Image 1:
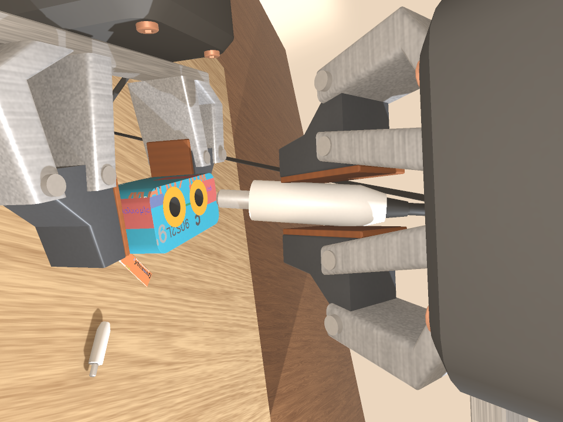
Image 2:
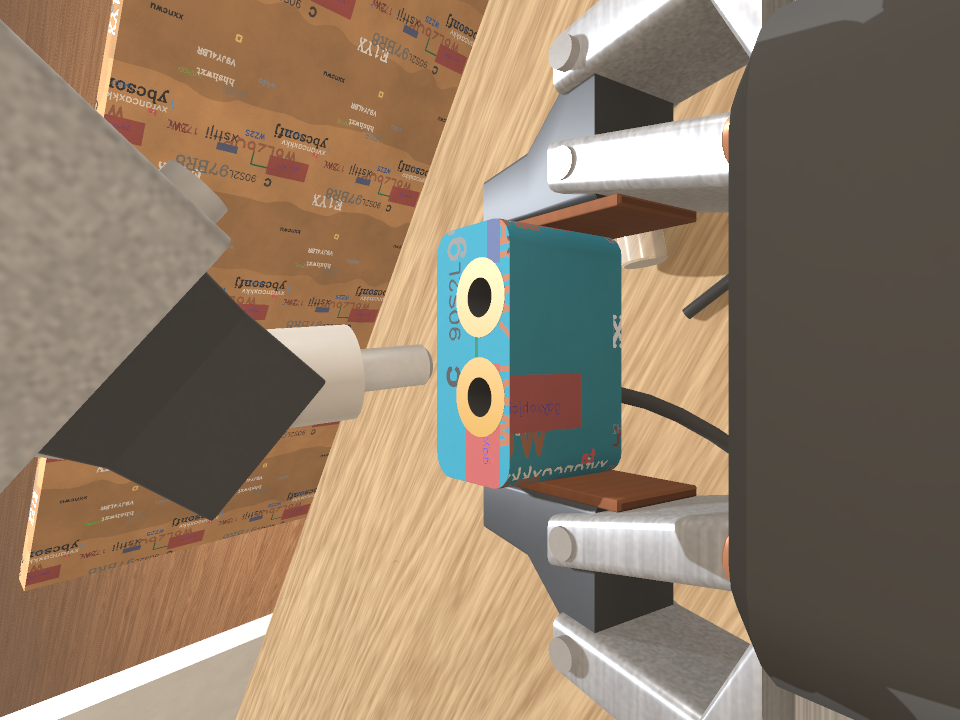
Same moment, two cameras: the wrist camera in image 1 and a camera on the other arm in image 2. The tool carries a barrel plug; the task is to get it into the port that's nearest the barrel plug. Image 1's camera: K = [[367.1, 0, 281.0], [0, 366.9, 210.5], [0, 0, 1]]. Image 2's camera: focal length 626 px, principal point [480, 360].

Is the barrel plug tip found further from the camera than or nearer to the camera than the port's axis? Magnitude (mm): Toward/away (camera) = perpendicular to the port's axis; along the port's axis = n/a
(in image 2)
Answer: 0 mm
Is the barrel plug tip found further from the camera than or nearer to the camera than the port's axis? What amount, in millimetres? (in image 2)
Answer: 0 mm
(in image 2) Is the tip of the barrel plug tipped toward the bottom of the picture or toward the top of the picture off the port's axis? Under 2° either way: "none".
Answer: Up
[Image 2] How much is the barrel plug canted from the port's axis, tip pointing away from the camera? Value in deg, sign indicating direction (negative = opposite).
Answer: -7
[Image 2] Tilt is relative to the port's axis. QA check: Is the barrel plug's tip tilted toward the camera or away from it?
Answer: The tip is tilted 7° toward the camera.
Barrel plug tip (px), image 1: [218, 198]
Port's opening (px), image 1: [198, 197]
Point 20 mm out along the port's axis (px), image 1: [257, 194]
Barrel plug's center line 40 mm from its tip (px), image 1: [353, 205]
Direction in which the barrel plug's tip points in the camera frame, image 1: [-0.98, -0.06, 0.17]
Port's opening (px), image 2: [479, 397]
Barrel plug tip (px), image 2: [426, 364]
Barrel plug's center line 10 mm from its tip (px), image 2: [355, 371]
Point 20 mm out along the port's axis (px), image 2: [351, 402]
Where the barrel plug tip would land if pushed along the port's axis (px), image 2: [480, 363]
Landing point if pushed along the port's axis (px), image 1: [191, 199]
